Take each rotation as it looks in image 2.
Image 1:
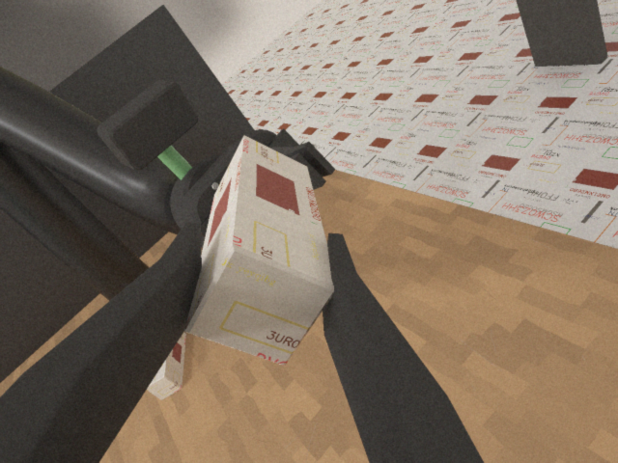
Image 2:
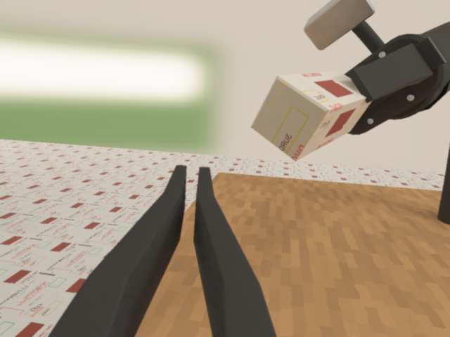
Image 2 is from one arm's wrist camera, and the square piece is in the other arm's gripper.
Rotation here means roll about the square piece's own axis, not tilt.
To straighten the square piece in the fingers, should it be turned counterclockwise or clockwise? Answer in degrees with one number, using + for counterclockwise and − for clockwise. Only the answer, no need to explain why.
-24
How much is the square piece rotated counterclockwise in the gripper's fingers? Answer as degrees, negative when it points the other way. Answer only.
24
